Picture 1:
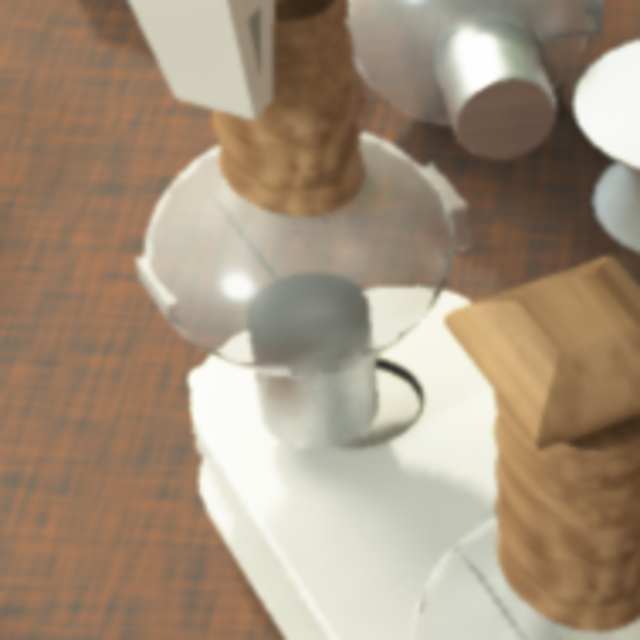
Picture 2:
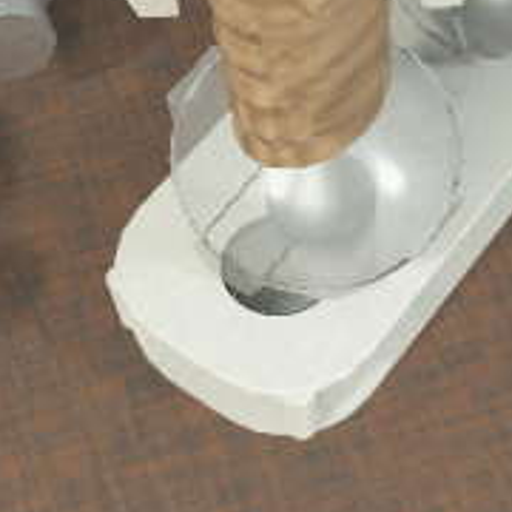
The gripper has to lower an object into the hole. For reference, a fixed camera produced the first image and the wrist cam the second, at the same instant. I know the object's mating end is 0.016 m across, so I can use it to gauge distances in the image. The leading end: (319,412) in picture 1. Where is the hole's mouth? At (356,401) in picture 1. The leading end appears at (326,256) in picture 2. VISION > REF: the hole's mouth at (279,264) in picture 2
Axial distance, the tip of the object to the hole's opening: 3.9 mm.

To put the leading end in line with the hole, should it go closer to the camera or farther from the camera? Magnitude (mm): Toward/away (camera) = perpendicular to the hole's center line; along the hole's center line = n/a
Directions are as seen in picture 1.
Farther, 5.9 mm
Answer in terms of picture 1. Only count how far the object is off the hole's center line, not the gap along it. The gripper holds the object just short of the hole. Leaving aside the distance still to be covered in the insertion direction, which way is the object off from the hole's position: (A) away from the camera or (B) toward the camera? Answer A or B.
B
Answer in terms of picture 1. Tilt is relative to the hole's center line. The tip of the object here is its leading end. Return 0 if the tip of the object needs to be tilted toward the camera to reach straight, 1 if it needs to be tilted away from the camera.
1
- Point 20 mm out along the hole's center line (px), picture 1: (349,289)
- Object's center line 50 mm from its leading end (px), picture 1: (284,105)
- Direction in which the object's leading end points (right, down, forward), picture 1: [-0.01, 0.79, 0.62]
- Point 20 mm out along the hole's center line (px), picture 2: (270,191)
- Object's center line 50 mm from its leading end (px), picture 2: (308,48)
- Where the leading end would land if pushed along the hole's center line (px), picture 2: (327,269)
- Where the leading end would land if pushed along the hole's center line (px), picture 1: (321,433)
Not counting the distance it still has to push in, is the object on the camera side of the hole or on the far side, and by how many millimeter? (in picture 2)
On the camera side, 1.6 mm.
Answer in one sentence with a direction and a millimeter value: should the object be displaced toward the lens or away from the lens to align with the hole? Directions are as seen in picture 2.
It should be displaced 1.6 mm away from the lens.
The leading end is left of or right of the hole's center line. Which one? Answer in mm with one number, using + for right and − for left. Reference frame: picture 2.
7.5
